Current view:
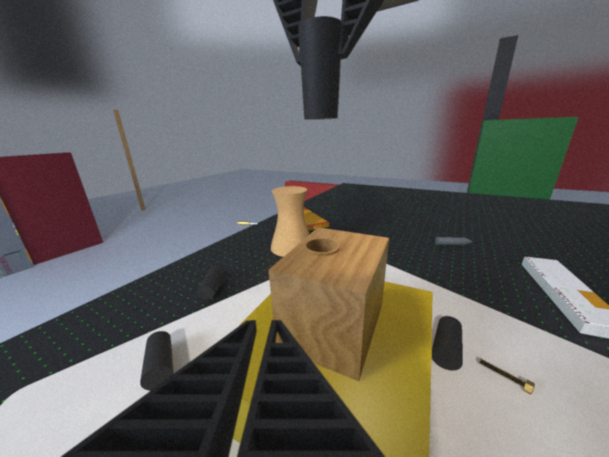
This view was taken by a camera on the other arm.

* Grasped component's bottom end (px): (320, 118)
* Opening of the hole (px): (321, 245)
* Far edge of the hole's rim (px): (321, 238)
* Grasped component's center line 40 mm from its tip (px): (320, 31)
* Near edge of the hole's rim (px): (321, 252)
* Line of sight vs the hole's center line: 65 deg
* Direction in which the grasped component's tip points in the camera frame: [0.03, 0.93, 0.37]
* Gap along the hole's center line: 78 mm
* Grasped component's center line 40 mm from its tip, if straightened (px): (320, 31)
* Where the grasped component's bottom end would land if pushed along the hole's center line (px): (321, 245)
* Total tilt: 0 deg
